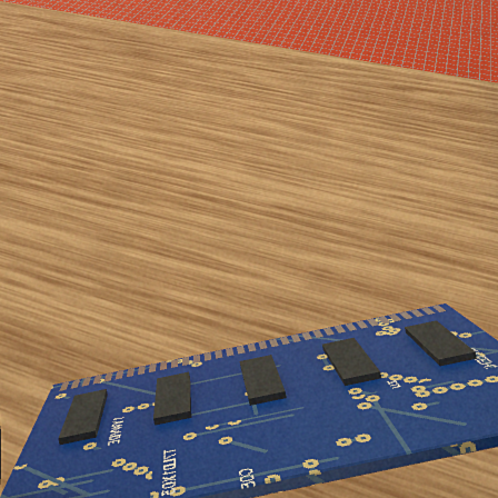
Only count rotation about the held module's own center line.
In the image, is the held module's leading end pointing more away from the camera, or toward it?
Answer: Away
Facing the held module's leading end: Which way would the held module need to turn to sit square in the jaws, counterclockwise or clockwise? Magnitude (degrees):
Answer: Counterclockwise, 12°
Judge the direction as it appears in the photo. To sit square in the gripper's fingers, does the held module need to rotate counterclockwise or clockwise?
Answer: Clockwise
